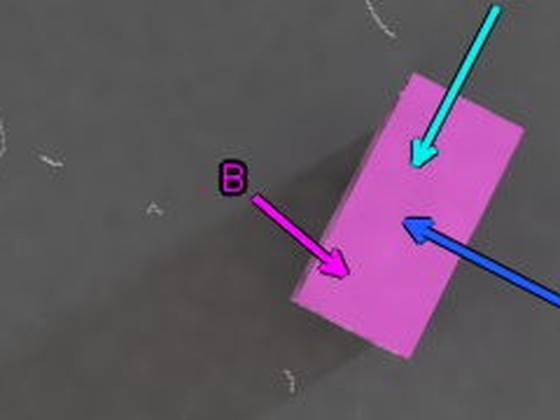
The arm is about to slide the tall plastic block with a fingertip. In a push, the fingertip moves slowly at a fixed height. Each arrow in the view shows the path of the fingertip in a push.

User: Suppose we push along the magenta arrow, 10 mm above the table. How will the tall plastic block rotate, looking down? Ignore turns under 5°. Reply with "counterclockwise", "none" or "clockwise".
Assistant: counterclockwise
